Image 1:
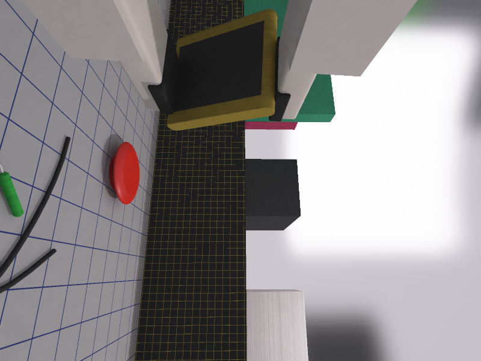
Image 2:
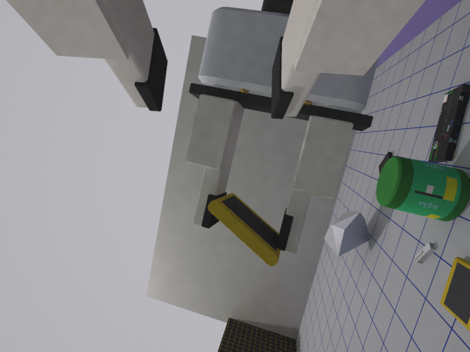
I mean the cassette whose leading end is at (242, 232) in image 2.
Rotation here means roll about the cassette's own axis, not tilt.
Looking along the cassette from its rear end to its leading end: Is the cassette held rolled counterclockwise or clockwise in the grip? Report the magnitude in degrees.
27 degrees counterclockwise
